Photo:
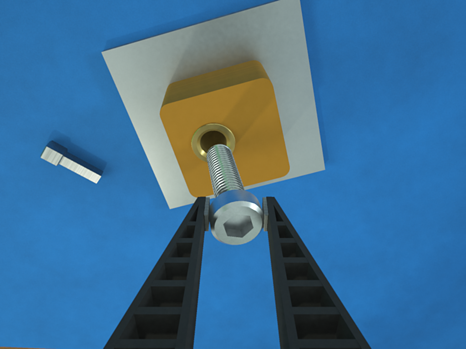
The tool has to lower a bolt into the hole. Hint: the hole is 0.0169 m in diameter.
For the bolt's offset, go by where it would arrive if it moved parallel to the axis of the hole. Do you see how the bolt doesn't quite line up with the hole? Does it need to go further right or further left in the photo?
It needs to go further left.
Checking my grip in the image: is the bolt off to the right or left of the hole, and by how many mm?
Right, 3.0 mm
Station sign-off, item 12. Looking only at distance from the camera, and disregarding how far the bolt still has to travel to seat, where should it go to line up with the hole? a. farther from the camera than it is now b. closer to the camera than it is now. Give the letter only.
b
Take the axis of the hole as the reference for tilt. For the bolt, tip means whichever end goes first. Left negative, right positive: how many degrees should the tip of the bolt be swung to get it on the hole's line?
5°
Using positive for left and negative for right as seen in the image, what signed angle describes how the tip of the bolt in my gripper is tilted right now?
5°
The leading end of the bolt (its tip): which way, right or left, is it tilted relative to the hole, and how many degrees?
Left, 5°
